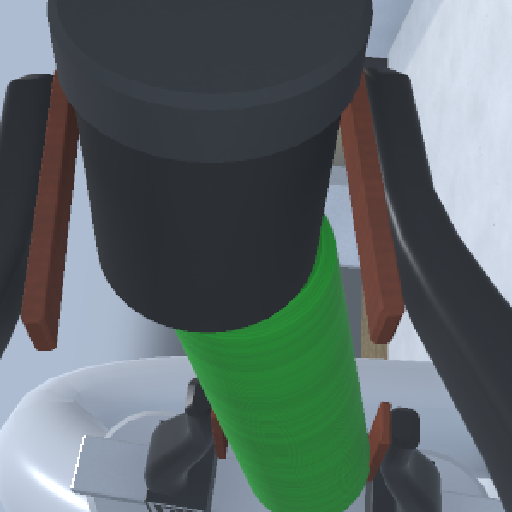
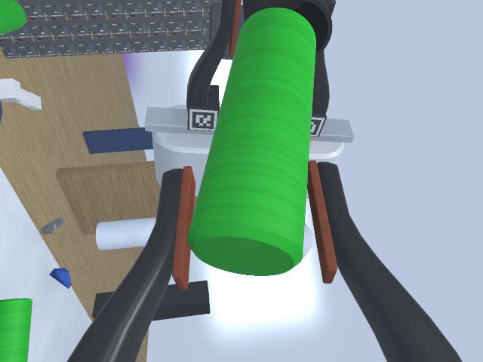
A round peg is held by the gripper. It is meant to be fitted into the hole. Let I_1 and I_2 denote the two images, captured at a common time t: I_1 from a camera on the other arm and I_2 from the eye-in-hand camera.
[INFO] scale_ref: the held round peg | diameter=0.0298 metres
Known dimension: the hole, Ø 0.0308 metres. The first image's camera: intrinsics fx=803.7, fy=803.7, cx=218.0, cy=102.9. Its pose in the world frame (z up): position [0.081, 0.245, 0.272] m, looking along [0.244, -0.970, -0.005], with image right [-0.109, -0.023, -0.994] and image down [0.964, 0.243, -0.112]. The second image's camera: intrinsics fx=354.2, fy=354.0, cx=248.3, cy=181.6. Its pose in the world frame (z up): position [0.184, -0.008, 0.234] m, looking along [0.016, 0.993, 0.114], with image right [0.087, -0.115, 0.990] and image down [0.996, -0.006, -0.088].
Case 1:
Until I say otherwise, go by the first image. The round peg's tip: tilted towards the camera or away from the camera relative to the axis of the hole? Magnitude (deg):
Towards, 2°
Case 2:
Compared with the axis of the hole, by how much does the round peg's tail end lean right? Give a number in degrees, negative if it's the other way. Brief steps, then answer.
Tip at x=240, y=246
50 mm back along its center line: x=284, y=385
If it were straight, that would be at x=231, y=392
The difference has a component of 52.8 px right
At about 4.97 px/mm, that's 52.8 / 4.97 = 10.6 mm
Its tail end leans asin(10.6 / 50) = 12° that way, so its tip points left
=> +12
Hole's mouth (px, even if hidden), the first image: x=207, y=233
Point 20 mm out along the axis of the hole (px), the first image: x=206, y=303
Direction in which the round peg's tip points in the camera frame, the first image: [-0.20, -0.68, -0.70]
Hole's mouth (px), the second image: x=289, y=36
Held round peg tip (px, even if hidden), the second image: x=277, y=41
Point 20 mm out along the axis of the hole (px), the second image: x=296, y=72
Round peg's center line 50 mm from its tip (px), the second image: x=261, y=140
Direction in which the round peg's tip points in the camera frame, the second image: [0.14, -0.83, 0.54]
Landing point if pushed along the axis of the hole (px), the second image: x=276, y=34
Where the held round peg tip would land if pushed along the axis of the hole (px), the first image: x=241, y=232
